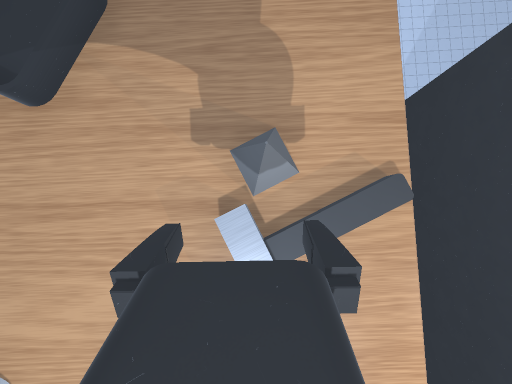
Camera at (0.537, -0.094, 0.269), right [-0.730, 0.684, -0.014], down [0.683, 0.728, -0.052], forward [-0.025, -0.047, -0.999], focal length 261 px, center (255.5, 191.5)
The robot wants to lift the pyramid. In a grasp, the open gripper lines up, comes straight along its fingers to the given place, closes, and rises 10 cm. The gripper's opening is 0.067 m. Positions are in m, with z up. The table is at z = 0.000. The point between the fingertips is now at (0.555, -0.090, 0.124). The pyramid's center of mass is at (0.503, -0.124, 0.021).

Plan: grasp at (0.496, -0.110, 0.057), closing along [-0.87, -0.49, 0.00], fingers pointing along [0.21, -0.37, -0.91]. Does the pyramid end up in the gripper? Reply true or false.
false
